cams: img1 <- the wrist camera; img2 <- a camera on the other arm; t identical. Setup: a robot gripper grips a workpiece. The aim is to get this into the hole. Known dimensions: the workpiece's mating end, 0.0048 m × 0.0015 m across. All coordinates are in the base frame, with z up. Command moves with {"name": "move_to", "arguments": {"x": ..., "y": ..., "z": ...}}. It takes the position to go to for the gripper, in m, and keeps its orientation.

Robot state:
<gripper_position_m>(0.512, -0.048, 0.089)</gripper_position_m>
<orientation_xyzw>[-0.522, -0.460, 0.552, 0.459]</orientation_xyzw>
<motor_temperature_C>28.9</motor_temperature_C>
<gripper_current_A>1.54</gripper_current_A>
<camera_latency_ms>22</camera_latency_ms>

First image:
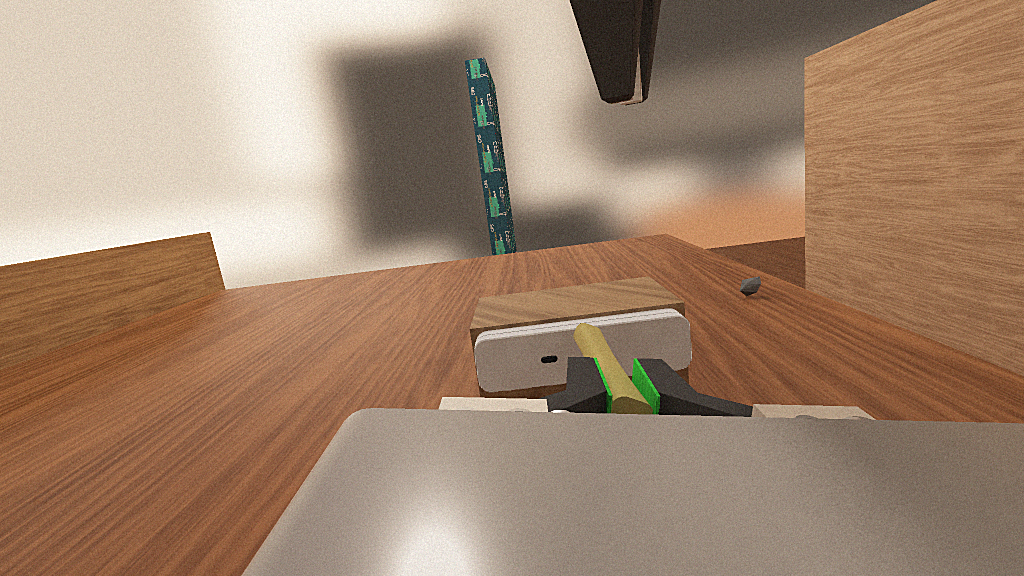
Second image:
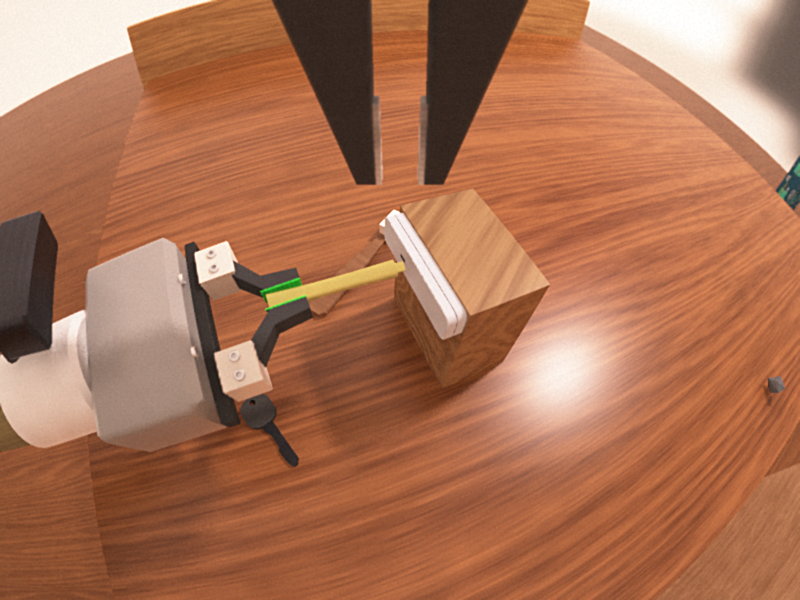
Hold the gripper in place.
{"name": "move_to", "arguments": {"x": 0.512, "y": -0.048, "z": 0.089}}
